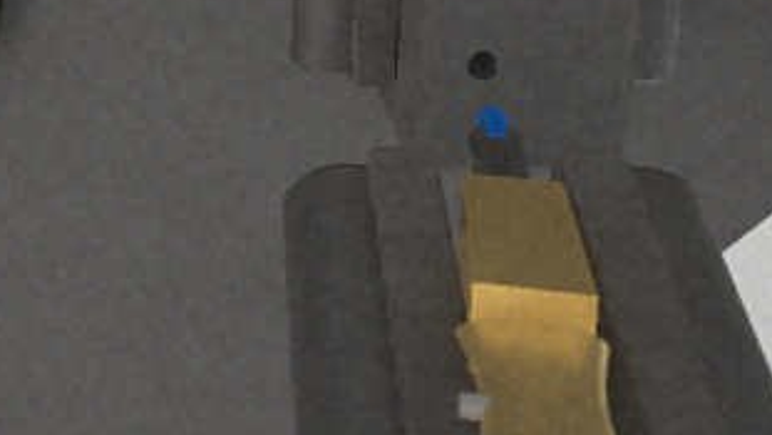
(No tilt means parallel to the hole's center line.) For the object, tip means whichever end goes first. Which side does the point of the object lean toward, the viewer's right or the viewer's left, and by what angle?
The viewer's right, 12°

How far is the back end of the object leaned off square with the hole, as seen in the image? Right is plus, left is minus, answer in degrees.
-12°

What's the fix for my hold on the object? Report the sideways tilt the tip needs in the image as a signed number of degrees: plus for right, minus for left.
-12°

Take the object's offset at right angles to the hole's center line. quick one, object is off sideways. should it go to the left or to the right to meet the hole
to the right

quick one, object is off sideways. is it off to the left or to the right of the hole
to the left

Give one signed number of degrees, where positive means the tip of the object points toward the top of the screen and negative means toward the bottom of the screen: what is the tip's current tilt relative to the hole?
-4

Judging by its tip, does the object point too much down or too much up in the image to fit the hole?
down

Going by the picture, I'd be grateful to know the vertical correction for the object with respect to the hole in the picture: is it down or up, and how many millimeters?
Up, 2.0 mm
